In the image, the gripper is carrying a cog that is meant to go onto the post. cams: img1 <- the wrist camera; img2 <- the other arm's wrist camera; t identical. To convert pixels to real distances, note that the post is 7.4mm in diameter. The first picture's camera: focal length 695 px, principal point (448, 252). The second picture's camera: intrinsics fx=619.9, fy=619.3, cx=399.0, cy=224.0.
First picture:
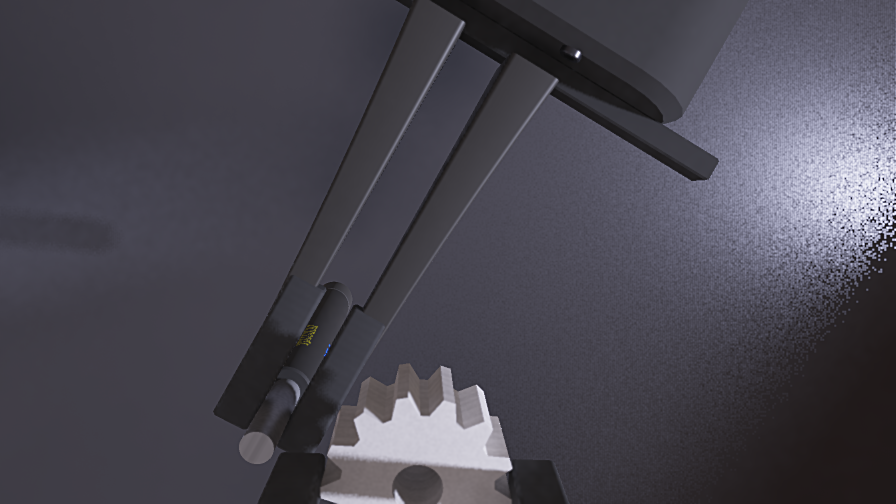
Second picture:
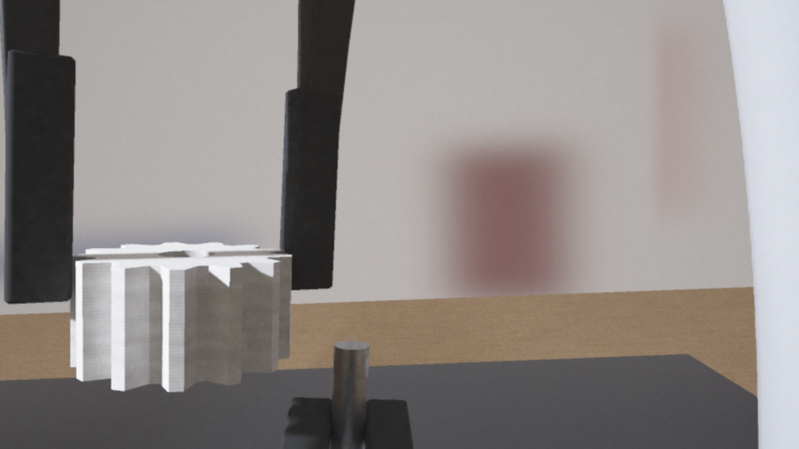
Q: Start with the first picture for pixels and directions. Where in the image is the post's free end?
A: (256, 448)
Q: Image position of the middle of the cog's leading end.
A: (417, 443)
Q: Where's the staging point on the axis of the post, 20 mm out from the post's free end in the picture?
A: (230, 498)
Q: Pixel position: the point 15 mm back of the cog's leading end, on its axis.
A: (417, 479)
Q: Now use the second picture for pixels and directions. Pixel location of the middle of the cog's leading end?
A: (186, 356)
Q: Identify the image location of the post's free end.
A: (351, 345)
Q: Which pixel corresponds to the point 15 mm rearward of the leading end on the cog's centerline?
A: (186, 272)
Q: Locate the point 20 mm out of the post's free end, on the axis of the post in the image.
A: (355, 249)
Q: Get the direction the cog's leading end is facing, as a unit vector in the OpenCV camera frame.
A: [-0.03, 1.00, 0.08]
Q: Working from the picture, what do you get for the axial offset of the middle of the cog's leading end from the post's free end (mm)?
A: 2 mm
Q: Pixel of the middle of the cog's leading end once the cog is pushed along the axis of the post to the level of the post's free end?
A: (185, 367)
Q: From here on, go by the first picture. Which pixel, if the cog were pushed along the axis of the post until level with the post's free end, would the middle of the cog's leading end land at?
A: (417, 439)
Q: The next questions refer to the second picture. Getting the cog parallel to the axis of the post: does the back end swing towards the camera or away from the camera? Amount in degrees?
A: 0°
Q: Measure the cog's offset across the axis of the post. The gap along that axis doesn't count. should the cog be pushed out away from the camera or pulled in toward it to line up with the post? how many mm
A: pushed out away from the camera, 15 mm
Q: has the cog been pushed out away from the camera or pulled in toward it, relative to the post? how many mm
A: pulled in toward the camera, 15 mm
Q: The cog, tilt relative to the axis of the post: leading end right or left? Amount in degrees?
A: right, 1°
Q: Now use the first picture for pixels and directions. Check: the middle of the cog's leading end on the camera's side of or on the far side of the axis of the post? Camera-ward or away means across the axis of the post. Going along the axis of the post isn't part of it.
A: camera's side
